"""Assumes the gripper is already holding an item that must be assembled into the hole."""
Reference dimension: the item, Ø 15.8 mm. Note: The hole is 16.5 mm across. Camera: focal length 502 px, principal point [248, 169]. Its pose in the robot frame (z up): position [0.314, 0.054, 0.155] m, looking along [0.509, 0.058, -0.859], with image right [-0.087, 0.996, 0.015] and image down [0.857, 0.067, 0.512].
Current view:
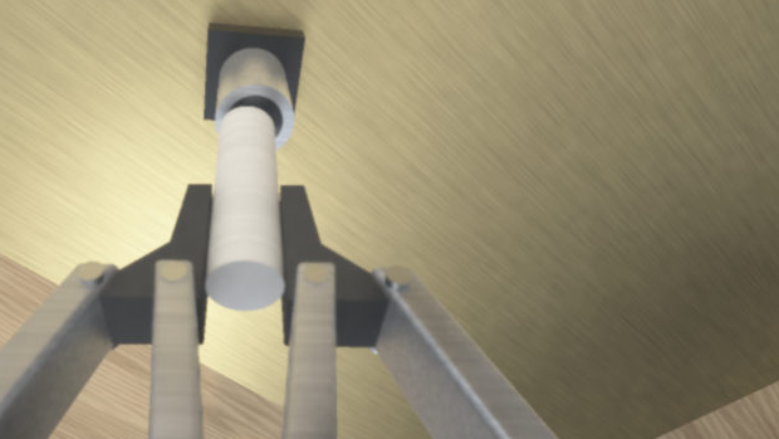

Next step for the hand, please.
Tilt the item's back end 7.5° nearer to the camera, pivoting on its leading end. Move the item 2 mm to the right and 1 mm nearer to the camera. Then push it straight in.
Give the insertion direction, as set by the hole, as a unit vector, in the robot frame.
[0.00, 0.00, -1.00]
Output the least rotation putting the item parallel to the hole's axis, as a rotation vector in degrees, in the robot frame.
[-1, -8, 0]
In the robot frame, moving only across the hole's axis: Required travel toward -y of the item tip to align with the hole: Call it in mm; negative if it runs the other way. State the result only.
-2
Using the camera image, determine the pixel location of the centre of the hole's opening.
[254, 121]
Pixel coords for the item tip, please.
[247, 130]
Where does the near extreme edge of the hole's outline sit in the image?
[253, 95]
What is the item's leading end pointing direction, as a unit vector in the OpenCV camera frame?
[0.01, -0.62, 0.78]
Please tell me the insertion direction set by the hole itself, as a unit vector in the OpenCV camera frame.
[-0.02, -0.51, 0.86]
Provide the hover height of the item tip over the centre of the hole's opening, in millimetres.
3 mm
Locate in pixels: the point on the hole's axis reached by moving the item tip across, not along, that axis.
[255, 126]
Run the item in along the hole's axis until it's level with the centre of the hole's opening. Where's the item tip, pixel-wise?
[246, 125]
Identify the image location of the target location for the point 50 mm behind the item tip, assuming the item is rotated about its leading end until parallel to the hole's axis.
[250, 240]
